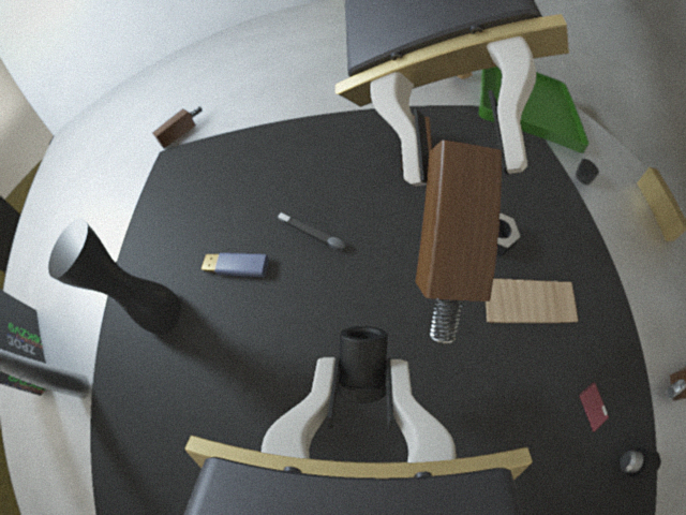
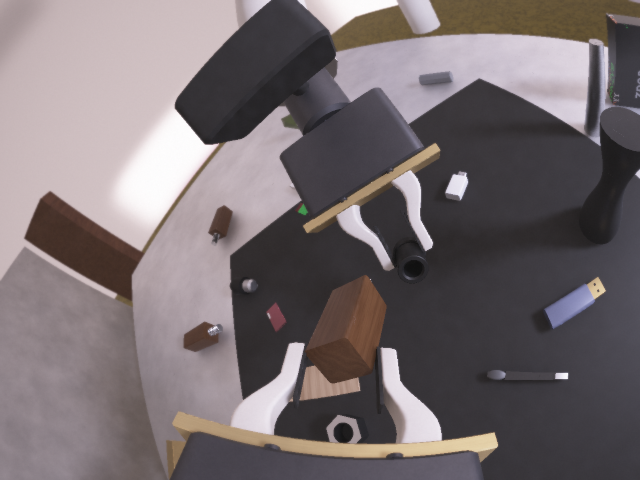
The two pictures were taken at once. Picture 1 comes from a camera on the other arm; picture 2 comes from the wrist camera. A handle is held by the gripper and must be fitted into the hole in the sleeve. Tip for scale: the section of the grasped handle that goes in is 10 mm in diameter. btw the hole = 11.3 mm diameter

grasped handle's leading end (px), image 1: (442, 338)
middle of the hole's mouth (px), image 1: (363, 332)
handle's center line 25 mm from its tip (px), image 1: (453, 272)
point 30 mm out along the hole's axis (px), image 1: (365, 256)
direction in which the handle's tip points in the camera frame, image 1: [-0.07, 0.99, 0.15]
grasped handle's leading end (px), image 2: (364, 283)
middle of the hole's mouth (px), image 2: (413, 270)
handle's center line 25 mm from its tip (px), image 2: (357, 305)
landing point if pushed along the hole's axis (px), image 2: (364, 282)
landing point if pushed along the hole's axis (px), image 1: (442, 339)
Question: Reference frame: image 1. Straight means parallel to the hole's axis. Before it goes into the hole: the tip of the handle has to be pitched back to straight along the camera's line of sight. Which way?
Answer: Toward the lens
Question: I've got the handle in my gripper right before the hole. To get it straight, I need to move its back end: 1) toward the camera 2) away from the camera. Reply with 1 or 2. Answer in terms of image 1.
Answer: 2
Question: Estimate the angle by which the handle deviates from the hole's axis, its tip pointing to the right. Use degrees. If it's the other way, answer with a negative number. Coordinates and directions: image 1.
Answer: -4
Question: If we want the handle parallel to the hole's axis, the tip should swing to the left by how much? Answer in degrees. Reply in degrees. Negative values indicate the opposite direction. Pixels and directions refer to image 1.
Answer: -4
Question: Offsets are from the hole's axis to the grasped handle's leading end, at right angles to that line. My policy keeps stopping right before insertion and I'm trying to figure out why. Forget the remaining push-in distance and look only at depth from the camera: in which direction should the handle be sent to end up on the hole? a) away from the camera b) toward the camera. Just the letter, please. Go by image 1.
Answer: a
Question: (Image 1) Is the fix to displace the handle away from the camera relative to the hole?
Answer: Yes
